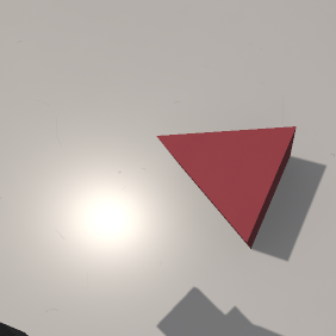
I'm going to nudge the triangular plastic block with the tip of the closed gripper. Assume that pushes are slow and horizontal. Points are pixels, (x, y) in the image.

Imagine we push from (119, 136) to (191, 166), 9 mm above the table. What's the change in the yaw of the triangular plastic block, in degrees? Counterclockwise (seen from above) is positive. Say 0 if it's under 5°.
0

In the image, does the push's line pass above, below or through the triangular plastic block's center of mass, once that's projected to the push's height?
Through it

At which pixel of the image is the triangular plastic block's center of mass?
(236, 179)

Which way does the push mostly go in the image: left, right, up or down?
right
